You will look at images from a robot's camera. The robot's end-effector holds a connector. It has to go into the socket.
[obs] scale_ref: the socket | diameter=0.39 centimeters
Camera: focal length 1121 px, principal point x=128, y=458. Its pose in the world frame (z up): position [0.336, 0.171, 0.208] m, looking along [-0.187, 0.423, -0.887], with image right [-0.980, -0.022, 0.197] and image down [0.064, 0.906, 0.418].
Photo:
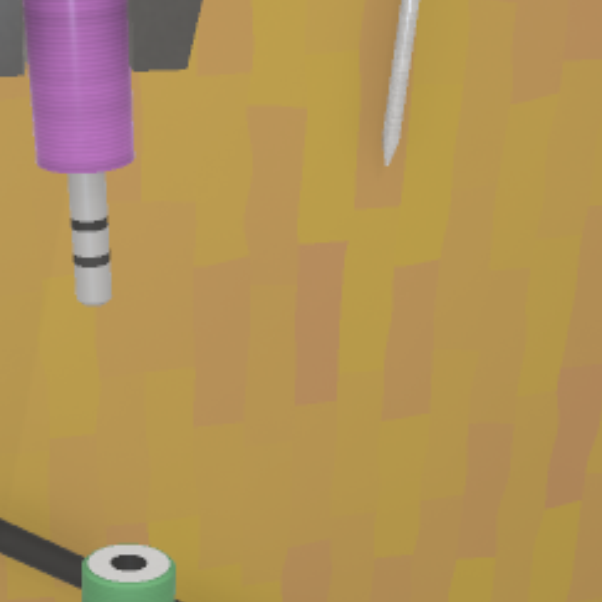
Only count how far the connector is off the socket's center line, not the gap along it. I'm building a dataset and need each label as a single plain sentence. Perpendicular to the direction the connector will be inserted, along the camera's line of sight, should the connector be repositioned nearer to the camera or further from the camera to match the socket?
It should be repositioned nearer to the camera.
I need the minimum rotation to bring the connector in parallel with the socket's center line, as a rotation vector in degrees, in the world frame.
[8, 0, -5]
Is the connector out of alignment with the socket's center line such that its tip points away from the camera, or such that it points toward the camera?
away
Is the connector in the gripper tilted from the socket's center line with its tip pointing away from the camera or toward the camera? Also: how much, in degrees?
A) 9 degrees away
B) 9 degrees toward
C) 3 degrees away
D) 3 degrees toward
A
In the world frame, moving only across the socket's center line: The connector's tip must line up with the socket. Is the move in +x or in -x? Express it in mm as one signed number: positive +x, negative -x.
-2.7
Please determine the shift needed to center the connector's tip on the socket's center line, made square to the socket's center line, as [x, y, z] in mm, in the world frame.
[-2.7, -0.3, 4.7]
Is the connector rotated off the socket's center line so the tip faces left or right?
right
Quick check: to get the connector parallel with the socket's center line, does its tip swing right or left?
left
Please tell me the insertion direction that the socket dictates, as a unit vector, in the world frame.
[0.00, 1.00, 0.06]
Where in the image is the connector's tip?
x=94, y=301
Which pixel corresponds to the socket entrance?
x=128, y=562
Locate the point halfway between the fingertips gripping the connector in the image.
x=76, y=63
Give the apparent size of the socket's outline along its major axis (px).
38 px
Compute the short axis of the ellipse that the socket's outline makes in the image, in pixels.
17 px
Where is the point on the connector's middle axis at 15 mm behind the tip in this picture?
x=84, y=148
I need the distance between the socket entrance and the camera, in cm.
11.6 cm
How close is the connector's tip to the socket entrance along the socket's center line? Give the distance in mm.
26.5 mm
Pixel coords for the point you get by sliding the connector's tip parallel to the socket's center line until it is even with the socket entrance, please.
x=94, y=545
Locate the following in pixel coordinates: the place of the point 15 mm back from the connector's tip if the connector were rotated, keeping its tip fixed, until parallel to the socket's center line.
x=94, y=143
